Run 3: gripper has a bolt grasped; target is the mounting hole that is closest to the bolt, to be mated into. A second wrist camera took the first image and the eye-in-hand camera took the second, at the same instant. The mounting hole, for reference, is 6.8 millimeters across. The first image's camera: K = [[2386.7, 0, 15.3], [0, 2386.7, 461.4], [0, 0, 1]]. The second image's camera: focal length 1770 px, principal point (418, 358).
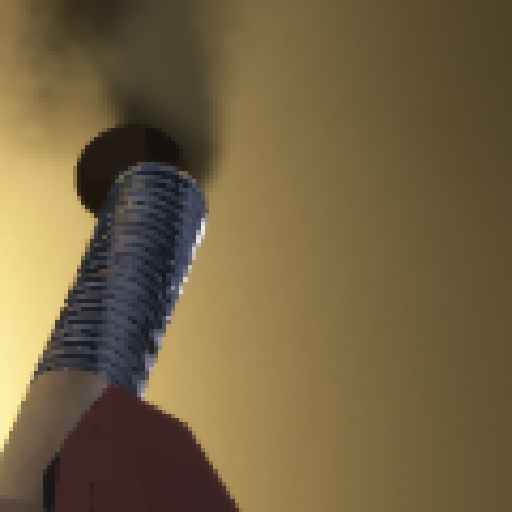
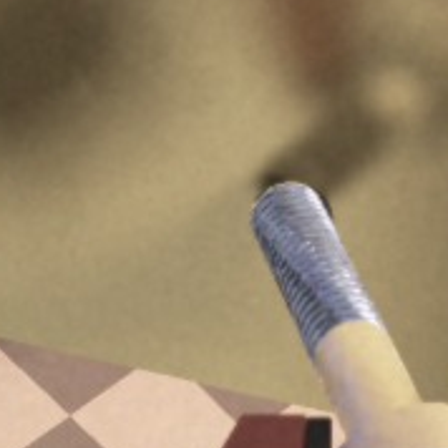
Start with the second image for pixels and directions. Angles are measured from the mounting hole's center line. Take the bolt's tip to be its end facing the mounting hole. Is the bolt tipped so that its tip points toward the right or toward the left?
Its tip points toward the left.

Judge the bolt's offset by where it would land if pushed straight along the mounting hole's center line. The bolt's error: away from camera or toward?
Toward the camera.

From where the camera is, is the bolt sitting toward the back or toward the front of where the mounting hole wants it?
front

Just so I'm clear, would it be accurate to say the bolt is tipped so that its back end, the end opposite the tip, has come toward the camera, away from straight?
No
